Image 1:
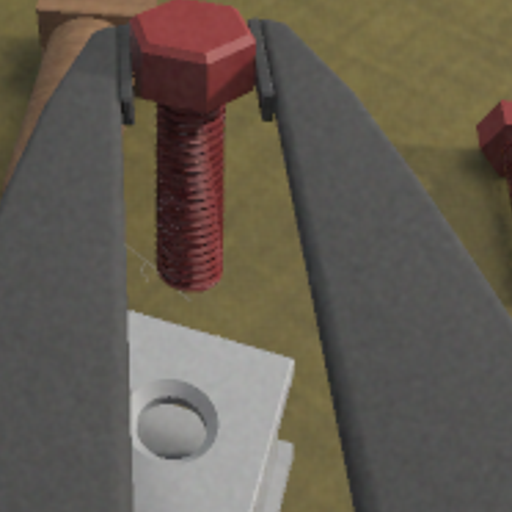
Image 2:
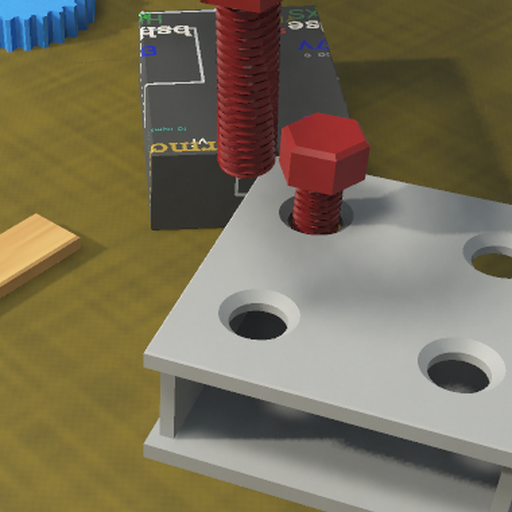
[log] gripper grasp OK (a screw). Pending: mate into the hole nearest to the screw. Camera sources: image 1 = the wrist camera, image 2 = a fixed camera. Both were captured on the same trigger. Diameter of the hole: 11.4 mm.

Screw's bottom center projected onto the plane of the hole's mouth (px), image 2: x=236, y=318
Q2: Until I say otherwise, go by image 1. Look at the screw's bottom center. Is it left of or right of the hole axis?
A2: Right
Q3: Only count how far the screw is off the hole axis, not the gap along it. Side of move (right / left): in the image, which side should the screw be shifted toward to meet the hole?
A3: Left
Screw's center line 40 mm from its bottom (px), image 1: x=191, y=39
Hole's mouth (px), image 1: x=170, y=420
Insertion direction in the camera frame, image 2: [0.03, 0.69, 0.73]
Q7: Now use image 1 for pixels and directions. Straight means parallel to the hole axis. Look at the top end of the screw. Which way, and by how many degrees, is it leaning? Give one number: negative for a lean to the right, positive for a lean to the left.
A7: -3°
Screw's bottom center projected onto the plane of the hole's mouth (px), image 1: x=196, y=412
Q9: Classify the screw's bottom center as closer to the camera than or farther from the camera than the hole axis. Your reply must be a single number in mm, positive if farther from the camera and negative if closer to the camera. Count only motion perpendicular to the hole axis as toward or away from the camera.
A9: 1
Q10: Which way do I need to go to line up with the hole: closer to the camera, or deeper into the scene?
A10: Closer to the camera.
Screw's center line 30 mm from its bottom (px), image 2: x=248, y=1
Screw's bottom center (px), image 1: x=189, y=271
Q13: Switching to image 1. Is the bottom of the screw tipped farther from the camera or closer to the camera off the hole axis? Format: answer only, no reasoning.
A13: Closer
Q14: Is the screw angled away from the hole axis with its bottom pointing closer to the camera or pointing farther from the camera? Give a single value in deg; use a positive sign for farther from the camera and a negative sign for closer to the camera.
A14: -9
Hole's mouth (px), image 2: x=259, y=313
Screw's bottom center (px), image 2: x=247, y=160
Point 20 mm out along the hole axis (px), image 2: x=266, y=224
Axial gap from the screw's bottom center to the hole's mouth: 34 mm
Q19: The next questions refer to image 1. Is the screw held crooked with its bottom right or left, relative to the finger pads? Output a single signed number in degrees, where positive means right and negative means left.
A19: -3
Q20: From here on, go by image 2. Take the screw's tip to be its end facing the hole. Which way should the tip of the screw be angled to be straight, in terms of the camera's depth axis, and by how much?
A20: Toward the camera, 9°
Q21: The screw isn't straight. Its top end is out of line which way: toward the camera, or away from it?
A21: toward
